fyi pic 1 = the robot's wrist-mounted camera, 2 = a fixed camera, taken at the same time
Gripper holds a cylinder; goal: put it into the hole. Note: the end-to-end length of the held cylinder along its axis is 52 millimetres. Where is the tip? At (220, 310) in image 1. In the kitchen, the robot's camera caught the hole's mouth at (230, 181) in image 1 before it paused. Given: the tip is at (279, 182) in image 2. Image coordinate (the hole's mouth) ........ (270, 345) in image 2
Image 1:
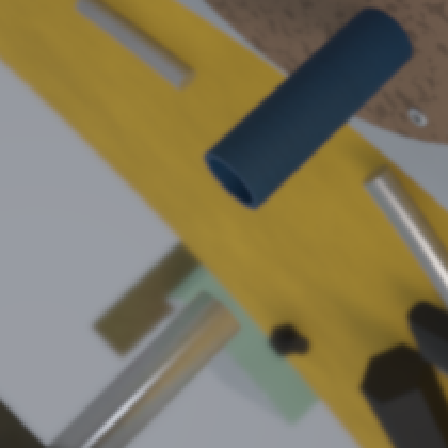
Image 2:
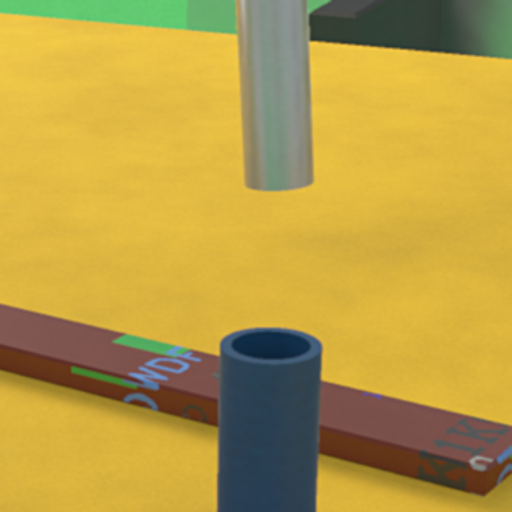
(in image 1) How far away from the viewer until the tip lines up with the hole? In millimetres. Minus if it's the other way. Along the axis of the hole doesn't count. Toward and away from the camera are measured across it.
+3.2
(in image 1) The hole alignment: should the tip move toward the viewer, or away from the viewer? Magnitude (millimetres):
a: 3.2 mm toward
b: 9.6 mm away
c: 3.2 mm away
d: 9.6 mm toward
c
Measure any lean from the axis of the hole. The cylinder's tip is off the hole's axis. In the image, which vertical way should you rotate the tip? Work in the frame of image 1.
Down
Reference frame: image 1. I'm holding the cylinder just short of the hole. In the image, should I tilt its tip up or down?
Down
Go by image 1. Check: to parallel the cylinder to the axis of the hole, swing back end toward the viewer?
No
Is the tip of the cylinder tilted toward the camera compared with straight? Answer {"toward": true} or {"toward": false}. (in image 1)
{"toward": false}
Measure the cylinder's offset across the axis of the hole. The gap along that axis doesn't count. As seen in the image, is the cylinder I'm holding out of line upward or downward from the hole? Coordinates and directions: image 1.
downward
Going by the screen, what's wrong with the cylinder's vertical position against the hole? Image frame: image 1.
It's low
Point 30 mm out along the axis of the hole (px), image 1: (101, 304)
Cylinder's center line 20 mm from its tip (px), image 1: (132, 400)
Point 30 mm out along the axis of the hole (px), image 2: (277, 111)
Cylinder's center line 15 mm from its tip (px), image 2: (274, 66)
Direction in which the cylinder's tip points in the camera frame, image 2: [0.08, 0.95, 0.31]
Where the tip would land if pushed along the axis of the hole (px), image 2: (275, 306)
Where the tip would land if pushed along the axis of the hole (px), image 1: (293, 239)
